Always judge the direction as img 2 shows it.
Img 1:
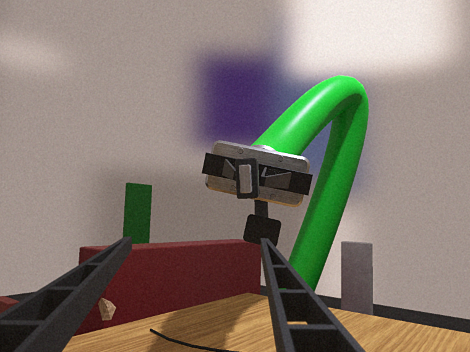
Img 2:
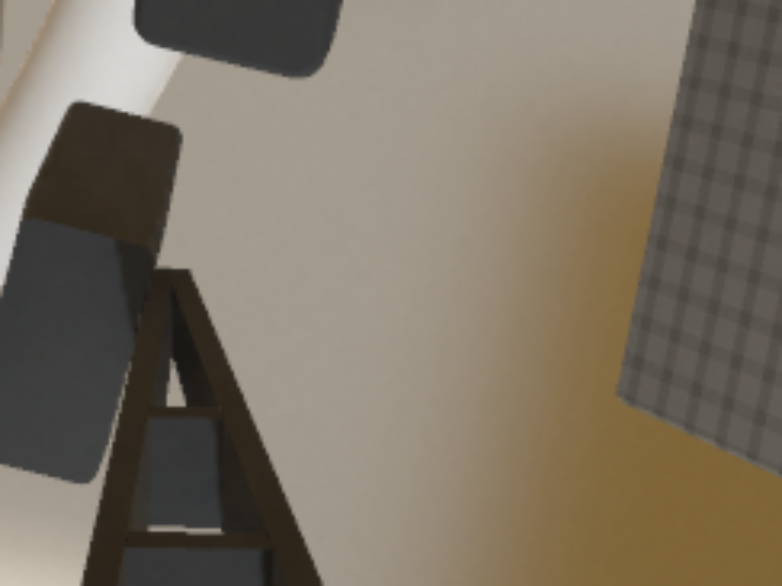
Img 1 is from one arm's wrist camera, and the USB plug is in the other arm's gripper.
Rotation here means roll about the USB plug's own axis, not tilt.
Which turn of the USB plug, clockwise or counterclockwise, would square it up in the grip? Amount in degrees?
14 degrees counterclockwise
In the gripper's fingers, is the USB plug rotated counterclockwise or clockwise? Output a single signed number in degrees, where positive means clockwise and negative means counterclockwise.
14
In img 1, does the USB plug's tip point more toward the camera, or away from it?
Toward
